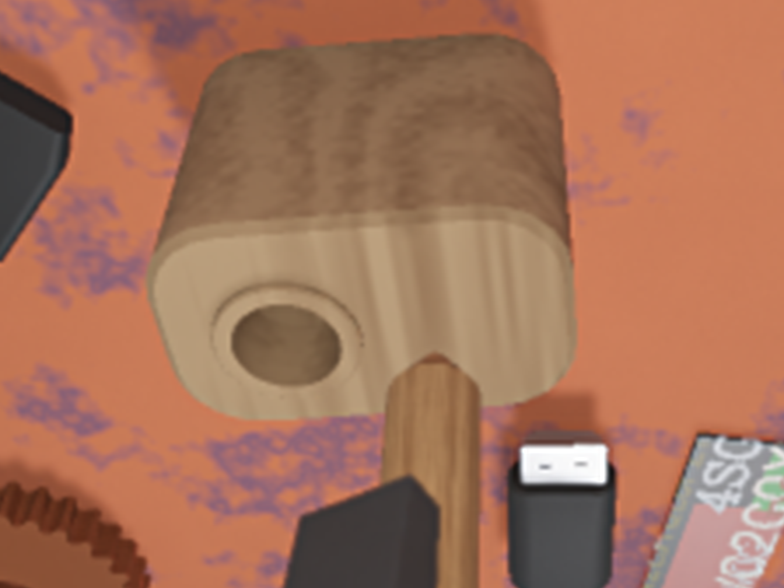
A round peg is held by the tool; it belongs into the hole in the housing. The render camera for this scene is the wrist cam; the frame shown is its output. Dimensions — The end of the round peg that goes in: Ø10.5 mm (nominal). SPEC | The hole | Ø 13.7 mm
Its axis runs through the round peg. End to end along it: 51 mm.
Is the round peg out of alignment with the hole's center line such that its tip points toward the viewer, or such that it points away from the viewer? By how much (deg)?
0°

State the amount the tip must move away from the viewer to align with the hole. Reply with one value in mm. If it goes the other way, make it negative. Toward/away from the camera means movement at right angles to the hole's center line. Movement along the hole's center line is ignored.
9

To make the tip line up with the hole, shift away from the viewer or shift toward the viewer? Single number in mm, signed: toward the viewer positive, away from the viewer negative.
-9

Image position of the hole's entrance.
[286, 346]

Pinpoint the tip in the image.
[435, 360]

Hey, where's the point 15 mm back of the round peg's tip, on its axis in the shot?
[431, 455]

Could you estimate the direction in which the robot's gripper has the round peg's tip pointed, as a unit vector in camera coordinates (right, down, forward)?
[-0.01, -0.68, 0.73]

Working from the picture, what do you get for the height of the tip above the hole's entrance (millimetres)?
10 mm

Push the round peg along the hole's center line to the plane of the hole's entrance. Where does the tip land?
[438, 305]

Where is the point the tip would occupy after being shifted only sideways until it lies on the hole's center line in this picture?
[277, 401]

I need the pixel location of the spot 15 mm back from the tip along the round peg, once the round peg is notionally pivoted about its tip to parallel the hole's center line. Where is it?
[431, 455]

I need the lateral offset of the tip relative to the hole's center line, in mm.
20 mm

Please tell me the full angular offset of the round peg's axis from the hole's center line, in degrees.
0°
